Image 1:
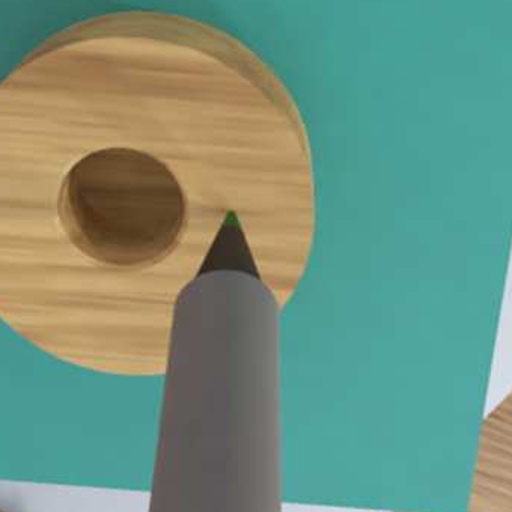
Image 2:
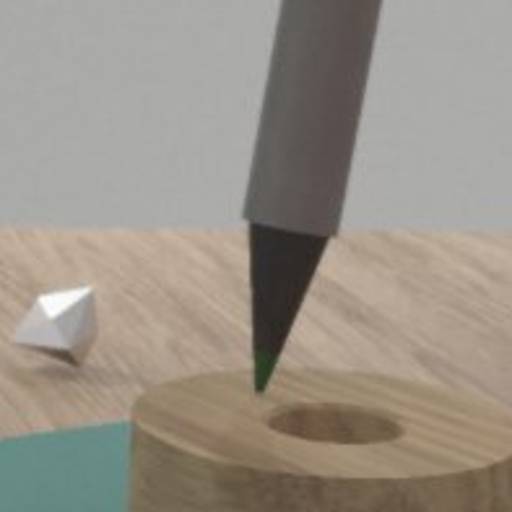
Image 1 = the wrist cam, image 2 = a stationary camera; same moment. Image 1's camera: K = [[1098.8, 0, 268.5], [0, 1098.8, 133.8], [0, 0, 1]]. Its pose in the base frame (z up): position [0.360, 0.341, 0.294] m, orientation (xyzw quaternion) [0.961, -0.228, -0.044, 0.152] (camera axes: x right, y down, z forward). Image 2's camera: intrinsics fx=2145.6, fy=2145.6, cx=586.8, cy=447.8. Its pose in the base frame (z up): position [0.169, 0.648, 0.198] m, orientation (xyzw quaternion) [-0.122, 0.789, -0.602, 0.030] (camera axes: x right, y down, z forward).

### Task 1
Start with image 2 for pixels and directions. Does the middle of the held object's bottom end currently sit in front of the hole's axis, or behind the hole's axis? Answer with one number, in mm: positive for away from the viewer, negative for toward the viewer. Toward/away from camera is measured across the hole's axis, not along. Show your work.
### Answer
Image 2: leading end at (259, 392), hole at (336, 422)
Image 1: leading end at (231, 214), hole at (120, 209)
Let g be the gap along the axis, d the offset away from image 2's camera, and s the offset to the right in image 2
s ≈ -14.8 mm
In image 2 it looks 4.9 mm out along the axis: 0.96 g + 0.27 d + 0.01 s = 4.9
In image 1 it looks 21.3 mm across the axis (right is positive): 0.93 d - 0.37 s = 21.3
Solving: g = 0.5 mm, d = 17.0 mm
Final answer: 17.0
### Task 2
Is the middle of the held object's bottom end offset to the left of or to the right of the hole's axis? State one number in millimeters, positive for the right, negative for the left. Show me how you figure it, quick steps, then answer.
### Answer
Leading end at (259, 392), hole at (336, 422)
Gap along the axis ≈ 0.3 mm
Pushed straight in, it lands at (259, 393)
Its miss has a component of 78.8 px to the left
Scale that way ≈ 5.32 px/mm
Offset = 78.8 / 5.32 = 14.8 mm
Final answer: -14.8
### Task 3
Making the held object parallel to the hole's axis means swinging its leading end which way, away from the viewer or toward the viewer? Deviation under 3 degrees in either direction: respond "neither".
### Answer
away
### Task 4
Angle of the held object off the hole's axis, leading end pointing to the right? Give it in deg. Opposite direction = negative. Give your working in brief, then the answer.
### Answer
Leading end at (259, 392)
50 mm back along its center line: (306, 135)
If it were straight, that would be at (274, 133)
The difference has a component of 32.0 px to the right
At about 5.37 px/mm, that's 32.0 / 5.37 = 6.0 mm
Its tail end leans asin(6.0 / 50) = 7° that way, so its leading end points to the left
Final answer: -7
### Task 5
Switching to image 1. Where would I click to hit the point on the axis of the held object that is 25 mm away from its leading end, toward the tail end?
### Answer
(227, 289)
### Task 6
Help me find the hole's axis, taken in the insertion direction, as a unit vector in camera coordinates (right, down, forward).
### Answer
[0.01, -0.31, 0.95]
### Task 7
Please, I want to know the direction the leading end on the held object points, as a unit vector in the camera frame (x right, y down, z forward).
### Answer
[0.00, -0.48, 0.88]
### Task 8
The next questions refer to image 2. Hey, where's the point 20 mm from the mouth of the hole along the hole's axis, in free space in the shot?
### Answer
(343, 318)
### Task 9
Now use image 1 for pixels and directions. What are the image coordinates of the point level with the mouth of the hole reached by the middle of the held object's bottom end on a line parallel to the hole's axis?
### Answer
(231, 214)
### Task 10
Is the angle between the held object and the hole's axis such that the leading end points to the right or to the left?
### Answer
left
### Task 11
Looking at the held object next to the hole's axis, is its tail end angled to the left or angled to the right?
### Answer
right
